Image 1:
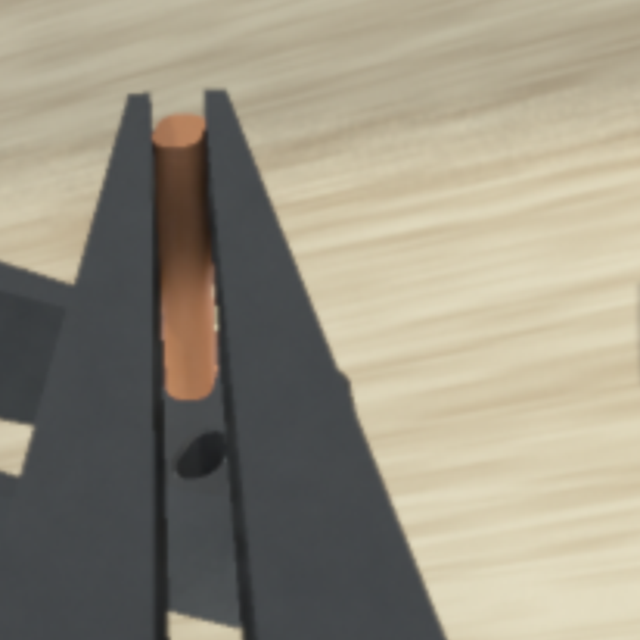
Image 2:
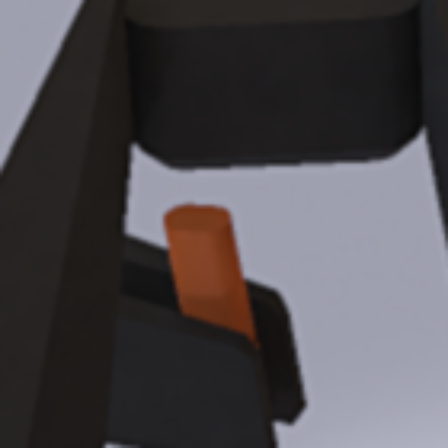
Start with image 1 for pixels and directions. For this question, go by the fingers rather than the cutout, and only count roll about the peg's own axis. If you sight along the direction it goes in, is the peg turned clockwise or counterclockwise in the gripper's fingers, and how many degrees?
Clockwise, 10.7 degrees
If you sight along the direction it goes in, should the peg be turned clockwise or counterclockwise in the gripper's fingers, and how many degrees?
Counterclockwise, 10.7 degrees
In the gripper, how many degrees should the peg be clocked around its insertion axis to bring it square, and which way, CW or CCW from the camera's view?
10.7° CCW
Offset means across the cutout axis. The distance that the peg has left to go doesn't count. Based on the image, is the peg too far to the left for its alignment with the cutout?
No
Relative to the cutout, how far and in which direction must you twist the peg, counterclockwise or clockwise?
Twist it 20.0° clockwise.
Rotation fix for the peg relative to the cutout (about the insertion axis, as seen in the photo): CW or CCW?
CW
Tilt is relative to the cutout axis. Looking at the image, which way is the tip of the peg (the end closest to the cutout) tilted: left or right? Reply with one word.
left
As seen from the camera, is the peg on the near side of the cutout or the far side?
near
